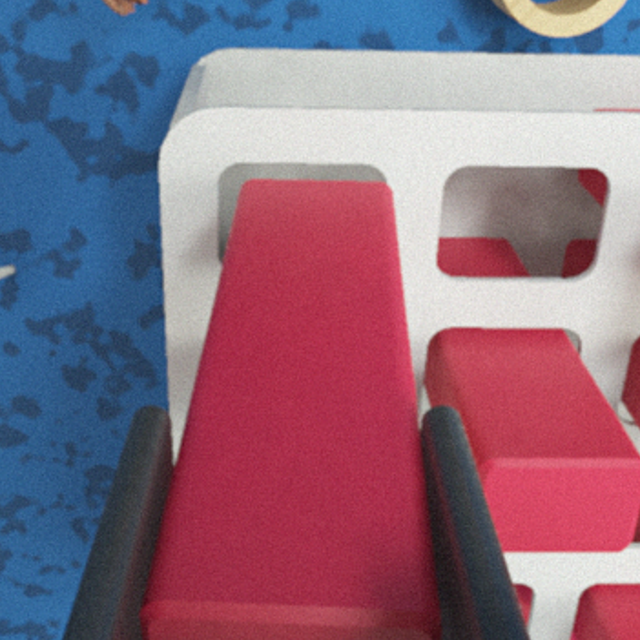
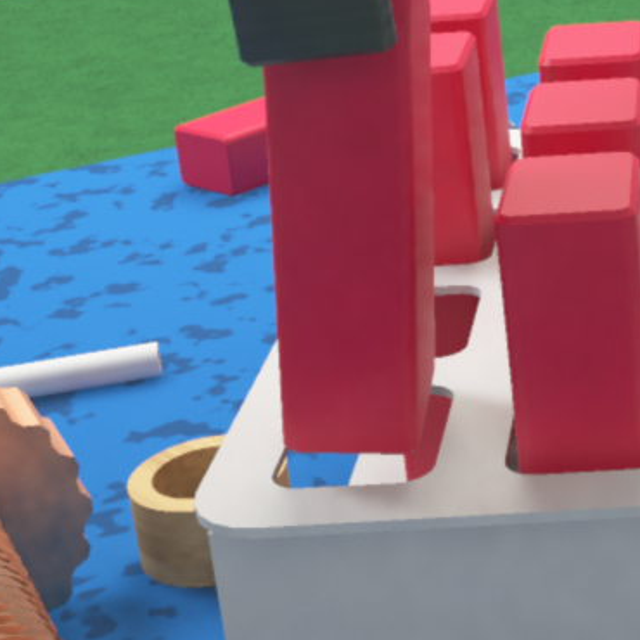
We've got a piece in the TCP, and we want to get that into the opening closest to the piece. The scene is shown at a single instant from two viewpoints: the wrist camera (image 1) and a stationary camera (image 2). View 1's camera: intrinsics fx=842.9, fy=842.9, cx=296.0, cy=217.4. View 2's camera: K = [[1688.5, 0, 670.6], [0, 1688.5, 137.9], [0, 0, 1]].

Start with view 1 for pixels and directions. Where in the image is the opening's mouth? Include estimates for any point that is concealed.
(301, 223)
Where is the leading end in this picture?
(316, 226)
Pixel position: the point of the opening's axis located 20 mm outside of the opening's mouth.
(306, 275)
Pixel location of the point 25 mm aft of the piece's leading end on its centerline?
(311, 310)
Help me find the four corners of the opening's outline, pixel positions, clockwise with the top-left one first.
(216, 161), (389, 163), (381, 280), (218, 279)
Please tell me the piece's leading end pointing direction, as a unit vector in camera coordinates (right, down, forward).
[0.05, -0.48, 0.87]
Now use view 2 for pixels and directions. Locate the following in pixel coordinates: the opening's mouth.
(366, 433)
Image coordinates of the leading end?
(362, 408)
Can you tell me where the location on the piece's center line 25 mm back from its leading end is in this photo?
(357, 251)
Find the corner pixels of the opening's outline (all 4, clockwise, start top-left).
(309, 392), (457, 383), (431, 481), (264, 490)
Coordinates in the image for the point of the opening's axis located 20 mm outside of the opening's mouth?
(349, 304)
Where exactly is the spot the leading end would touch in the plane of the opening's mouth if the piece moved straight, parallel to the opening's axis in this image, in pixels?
(364, 426)
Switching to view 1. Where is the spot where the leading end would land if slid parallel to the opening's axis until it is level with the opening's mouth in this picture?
(315, 219)
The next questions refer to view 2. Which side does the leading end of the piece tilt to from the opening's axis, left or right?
Left
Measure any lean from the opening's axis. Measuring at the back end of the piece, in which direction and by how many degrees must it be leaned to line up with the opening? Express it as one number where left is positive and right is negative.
+5°
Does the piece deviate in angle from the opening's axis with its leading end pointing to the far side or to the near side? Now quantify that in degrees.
5 deg to the far side
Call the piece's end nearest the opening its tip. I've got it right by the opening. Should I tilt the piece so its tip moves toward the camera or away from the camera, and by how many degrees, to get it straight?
Tip toward the camera, 5°
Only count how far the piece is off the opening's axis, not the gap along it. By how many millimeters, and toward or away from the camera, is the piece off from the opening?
2.5 mm away from the camera.
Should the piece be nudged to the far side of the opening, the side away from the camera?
No
